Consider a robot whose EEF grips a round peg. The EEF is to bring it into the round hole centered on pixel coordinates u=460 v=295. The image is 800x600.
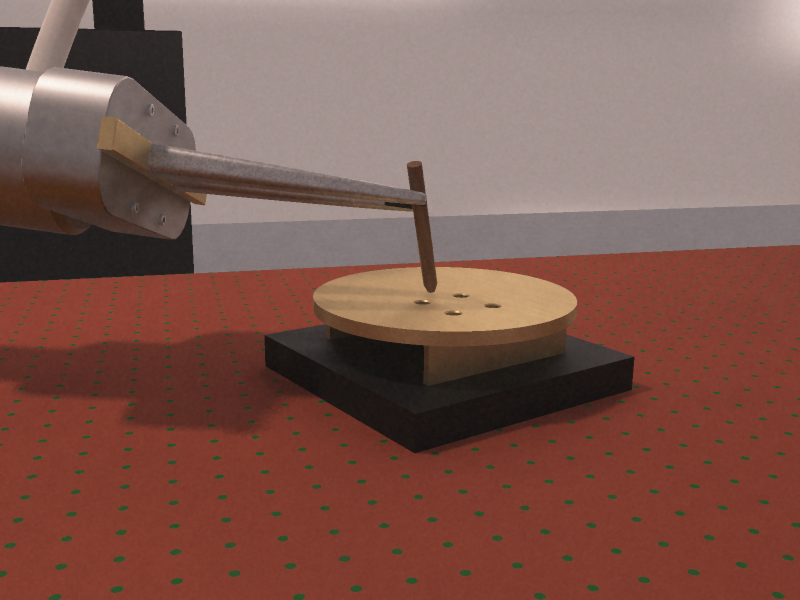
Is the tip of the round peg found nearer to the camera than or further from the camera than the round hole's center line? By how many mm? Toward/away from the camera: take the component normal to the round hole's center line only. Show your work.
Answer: Lower end at [431, 290], round hole at [460, 295]
Gap along the axis ≈ 2.4 mm
Pushed straight in, it lands at [431, 295]
Its miss has a component of 0.9 px nearer to the camera
Scale that way ≈ 0.54 px/mm
Offset = 0.9 / 0.54 = 1.7 mm
Final answer: Nearer, 1.7 mm
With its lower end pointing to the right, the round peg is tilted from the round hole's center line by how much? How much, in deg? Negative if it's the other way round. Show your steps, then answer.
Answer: Lower end at [431, 290]
50 mm back along its center line: [417, 189]
If it were straight, that would be at [433, 177]
The difference has a component of 14.6 px to the left
At about 2.37 px/mm, that's 14.6 / 2.37 = 6.2 mm
Its rear end leans asin(6.2 / 50) = 7° that way, so its lower end points to the right
Final answer: 7
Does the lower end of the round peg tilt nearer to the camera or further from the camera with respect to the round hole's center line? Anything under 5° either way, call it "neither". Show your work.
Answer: If it were straight, the round peg would be seen about 76° from end-on
It's seen about 58° from end-on
Its rear end leans 76 - 58 = 18° nearer to the camera, so its lower end points further from the camera
Final answer: Further
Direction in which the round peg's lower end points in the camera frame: [0.13, 0.84, 0.53]
